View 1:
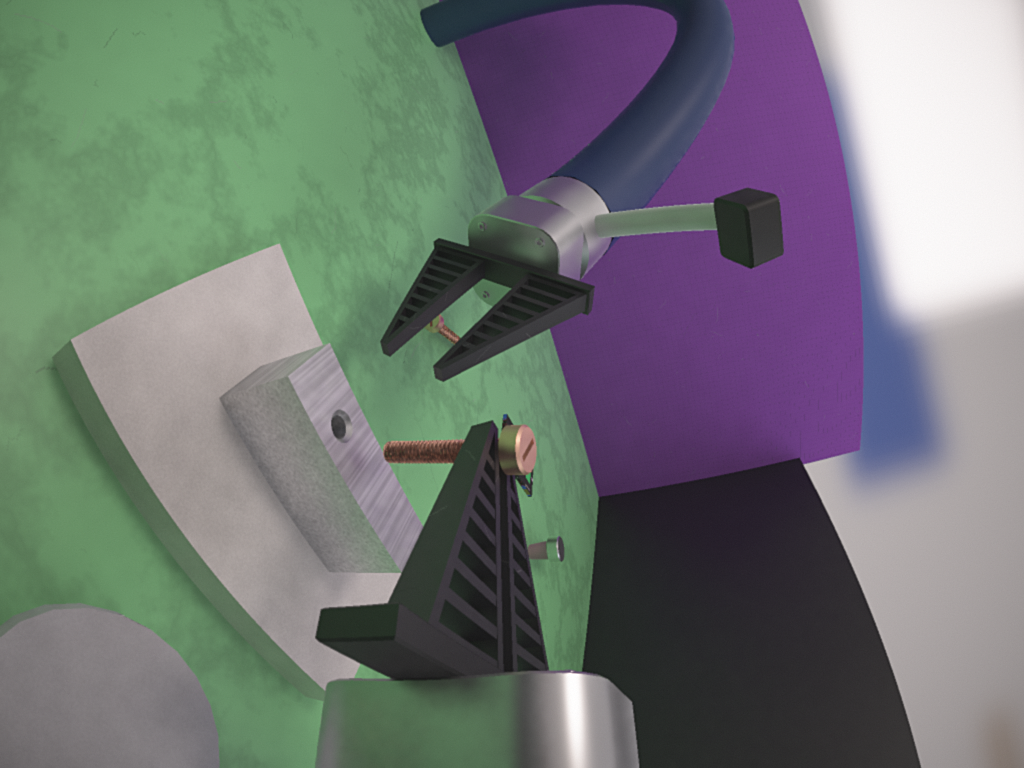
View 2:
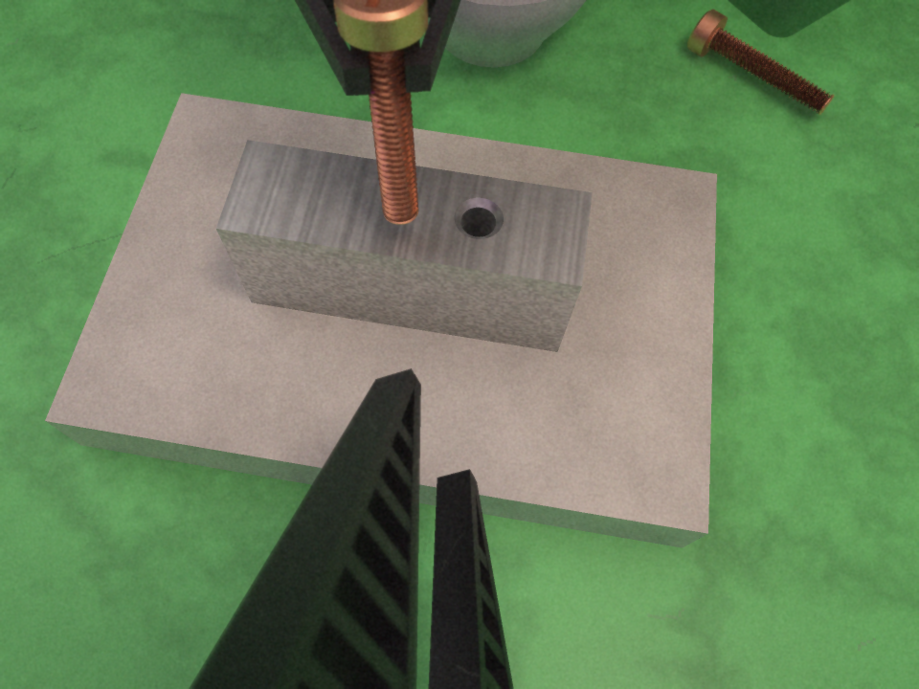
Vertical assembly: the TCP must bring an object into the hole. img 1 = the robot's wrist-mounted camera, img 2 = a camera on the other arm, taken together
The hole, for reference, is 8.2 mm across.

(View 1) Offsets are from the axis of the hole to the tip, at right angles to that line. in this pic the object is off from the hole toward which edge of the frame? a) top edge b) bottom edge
b
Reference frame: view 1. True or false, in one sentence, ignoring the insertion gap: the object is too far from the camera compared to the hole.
True, it is too far from the camera.
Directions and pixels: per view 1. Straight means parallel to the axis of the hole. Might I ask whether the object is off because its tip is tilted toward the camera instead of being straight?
No
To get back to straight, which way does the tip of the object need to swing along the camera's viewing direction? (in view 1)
Toward the camera
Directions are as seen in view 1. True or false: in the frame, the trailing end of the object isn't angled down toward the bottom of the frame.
False
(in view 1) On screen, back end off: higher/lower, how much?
Lower, 7°
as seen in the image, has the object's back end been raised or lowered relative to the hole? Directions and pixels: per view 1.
it's been lowered.
